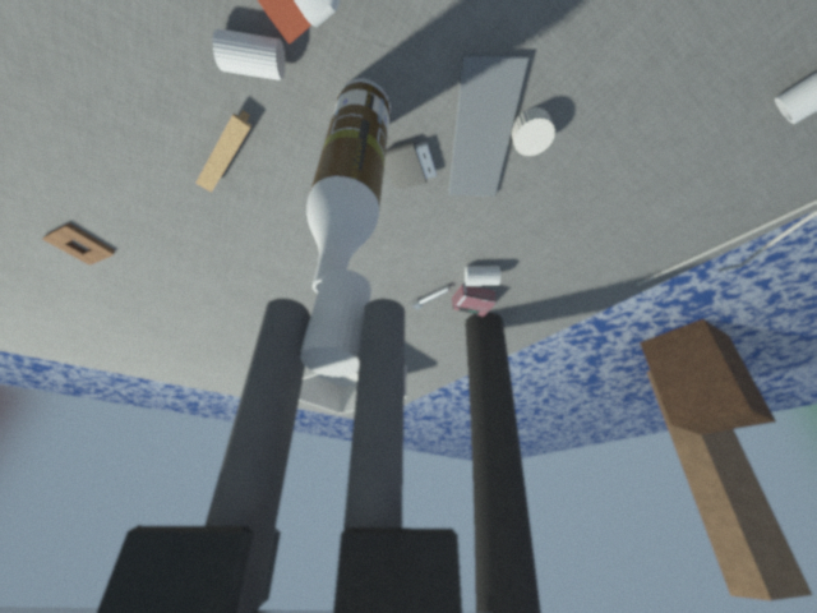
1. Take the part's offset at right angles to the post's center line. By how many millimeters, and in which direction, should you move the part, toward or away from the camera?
12.1 mm away from the camera

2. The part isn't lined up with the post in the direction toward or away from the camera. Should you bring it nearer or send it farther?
Farther

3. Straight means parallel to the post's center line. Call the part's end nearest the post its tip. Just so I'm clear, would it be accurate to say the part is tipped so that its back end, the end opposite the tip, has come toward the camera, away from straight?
Yes

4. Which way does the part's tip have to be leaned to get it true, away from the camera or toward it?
Toward

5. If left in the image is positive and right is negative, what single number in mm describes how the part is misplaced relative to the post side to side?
-6.1 mm

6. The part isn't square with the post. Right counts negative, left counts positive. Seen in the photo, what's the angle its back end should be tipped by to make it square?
-2.2°
